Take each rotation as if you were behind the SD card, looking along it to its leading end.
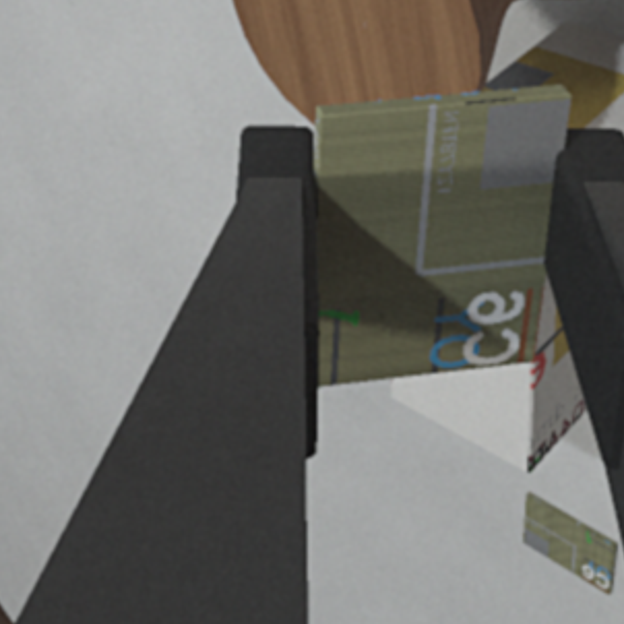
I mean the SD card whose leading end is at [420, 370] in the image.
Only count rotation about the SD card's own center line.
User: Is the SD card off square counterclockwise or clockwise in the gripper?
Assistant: counterclockwise
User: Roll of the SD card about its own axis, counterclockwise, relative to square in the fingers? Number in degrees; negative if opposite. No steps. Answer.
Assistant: 13.5
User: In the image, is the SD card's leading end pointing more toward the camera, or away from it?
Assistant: away
